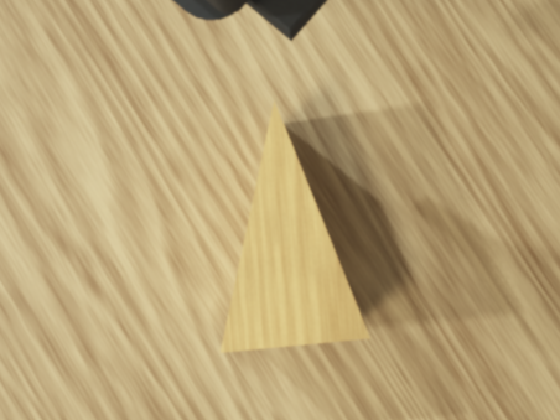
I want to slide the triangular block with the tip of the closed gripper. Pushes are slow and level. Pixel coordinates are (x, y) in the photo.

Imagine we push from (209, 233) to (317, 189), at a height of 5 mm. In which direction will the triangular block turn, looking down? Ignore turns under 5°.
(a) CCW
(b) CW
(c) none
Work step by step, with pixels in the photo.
In the photo, it goes mostly right.
The center of mass is at (291, 259).
The push's line passes above the center of mass.
Pushing right, above the center of mass, turns it clockwise.
Answer: b
